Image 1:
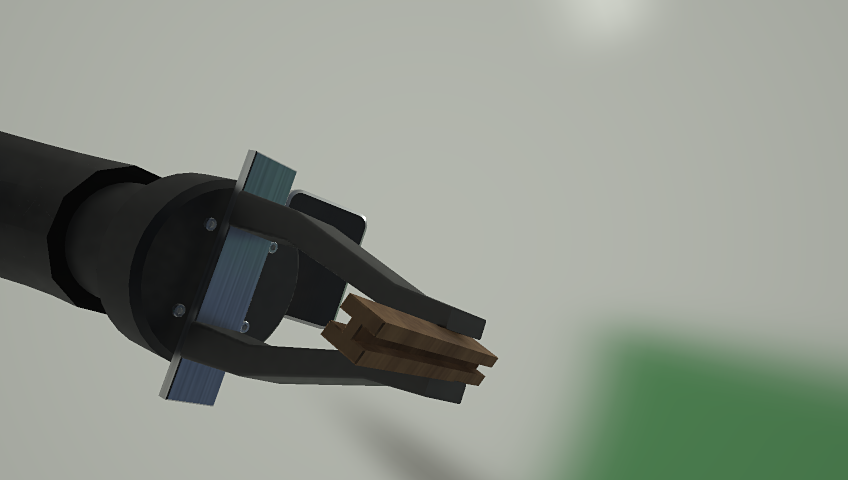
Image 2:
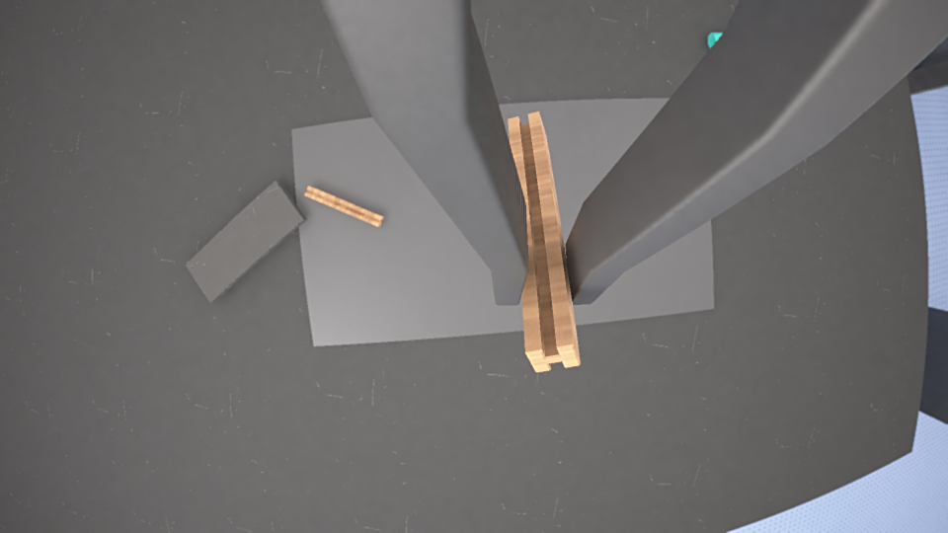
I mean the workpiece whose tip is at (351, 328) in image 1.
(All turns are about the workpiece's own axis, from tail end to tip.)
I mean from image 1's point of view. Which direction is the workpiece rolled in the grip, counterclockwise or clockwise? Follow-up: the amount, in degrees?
19 degrees clockwise
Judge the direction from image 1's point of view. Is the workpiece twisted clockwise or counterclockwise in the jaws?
clockwise
